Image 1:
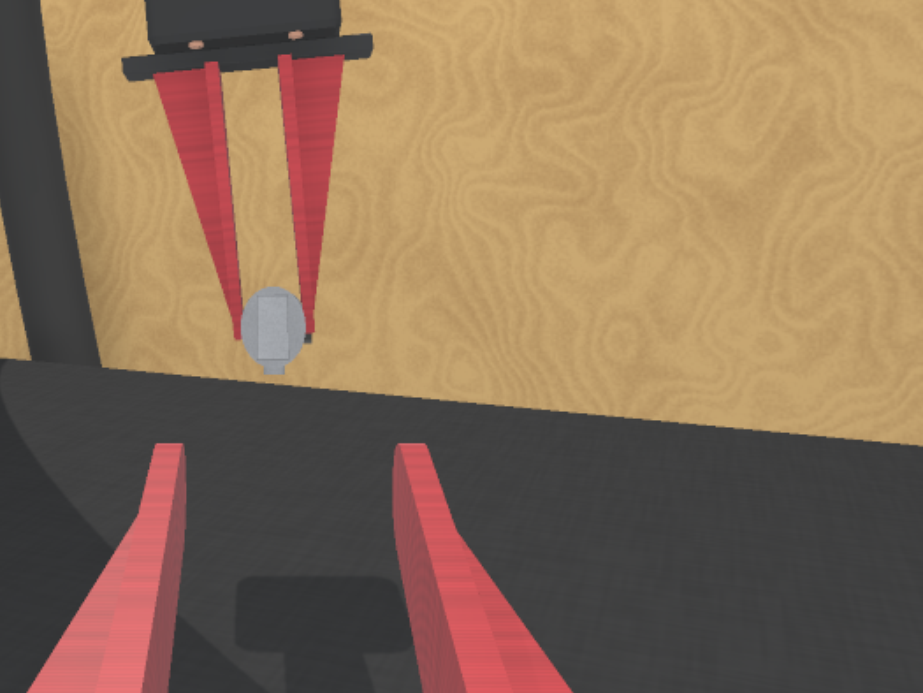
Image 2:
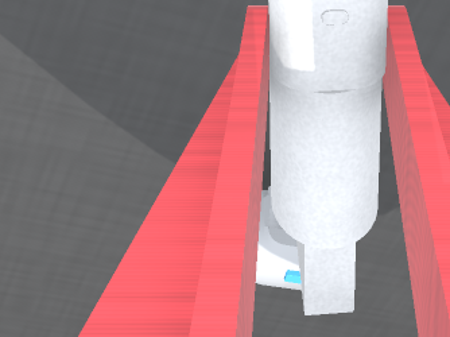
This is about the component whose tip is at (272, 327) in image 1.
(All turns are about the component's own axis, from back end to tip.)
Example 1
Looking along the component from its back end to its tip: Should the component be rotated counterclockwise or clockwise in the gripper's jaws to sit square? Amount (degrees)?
clockwise, 5°
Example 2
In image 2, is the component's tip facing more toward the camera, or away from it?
away
